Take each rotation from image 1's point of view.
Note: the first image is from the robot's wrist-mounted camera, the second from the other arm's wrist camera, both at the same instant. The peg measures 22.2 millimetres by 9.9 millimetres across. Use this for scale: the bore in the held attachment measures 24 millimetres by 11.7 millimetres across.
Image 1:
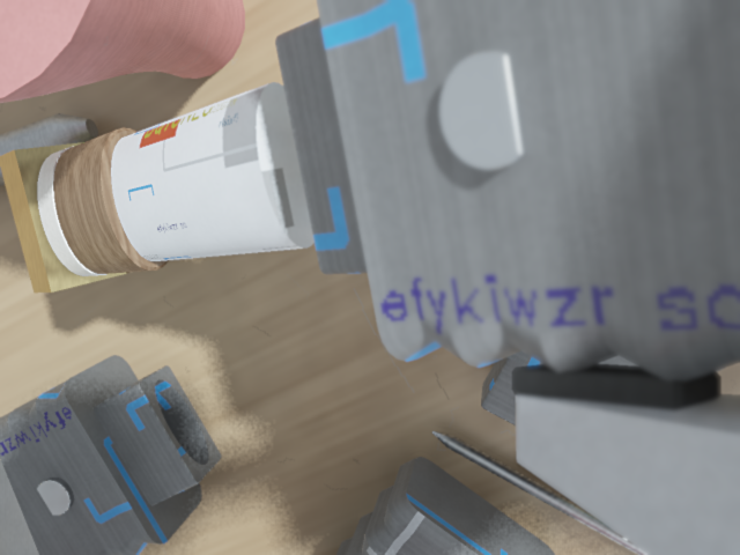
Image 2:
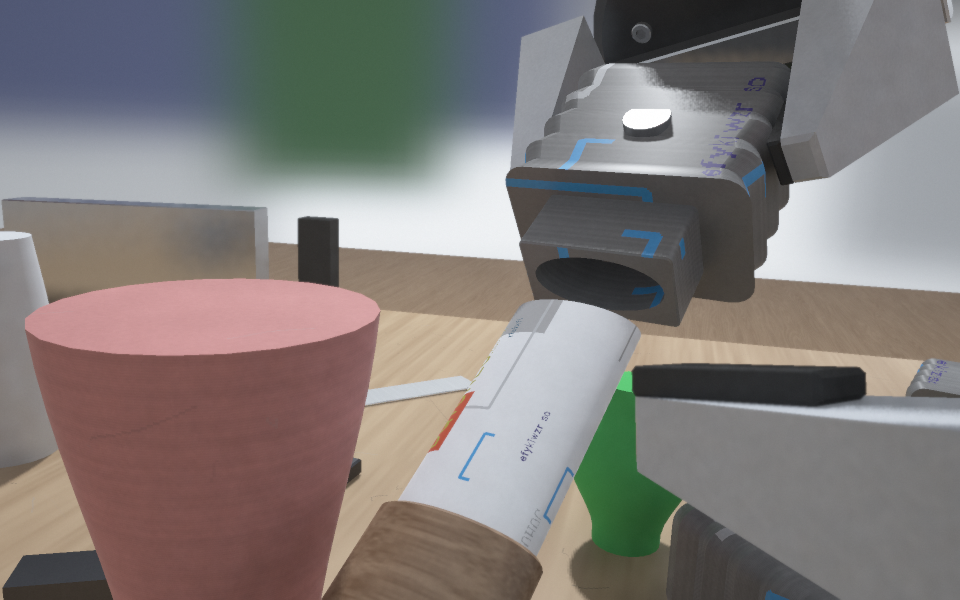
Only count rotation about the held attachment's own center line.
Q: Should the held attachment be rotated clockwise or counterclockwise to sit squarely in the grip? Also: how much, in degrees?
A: 15° clockwise
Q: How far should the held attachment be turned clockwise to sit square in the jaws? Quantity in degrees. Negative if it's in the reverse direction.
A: 15
